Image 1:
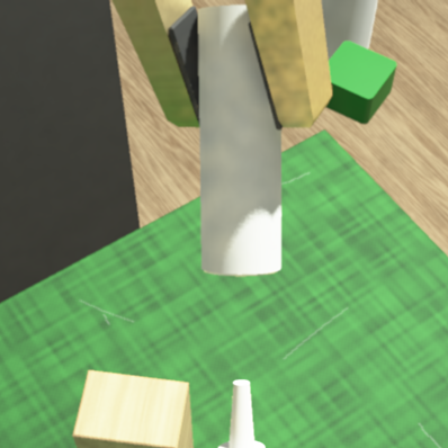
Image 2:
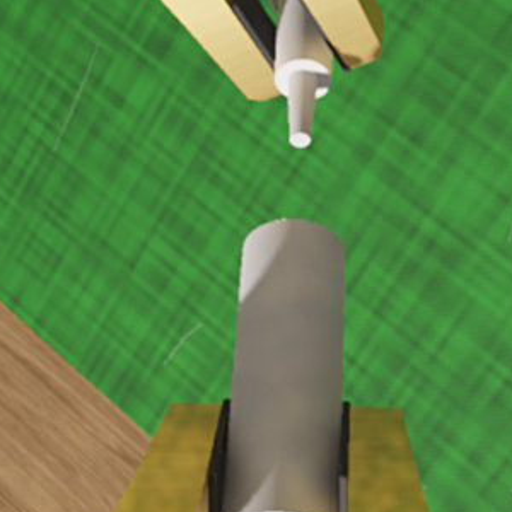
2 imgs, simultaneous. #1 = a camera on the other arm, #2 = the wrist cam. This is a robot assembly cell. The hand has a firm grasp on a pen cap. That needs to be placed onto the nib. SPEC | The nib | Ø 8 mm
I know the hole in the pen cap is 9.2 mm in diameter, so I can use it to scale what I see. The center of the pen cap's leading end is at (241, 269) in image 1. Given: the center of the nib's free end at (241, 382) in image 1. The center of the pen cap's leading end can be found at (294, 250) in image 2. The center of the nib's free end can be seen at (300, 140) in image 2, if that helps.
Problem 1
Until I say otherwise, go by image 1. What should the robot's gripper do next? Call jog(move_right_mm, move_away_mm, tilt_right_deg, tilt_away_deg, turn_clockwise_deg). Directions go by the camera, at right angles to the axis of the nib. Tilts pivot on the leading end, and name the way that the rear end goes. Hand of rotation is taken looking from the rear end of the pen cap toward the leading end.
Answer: jog(0.0, 0.0, 0, 0, 0)
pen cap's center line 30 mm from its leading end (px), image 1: (240, 60)
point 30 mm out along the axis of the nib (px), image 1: (240, 184)
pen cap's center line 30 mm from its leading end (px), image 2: (282, 481)
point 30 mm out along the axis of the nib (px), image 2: (289, 339)
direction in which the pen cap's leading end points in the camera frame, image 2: [0.05, -0.75, 0.67]
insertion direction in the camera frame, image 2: [0.05, -0.75, 0.67]
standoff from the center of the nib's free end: 17 mm
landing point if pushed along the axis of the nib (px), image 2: (300, 140)
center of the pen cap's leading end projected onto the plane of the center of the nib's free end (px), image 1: (241, 382)
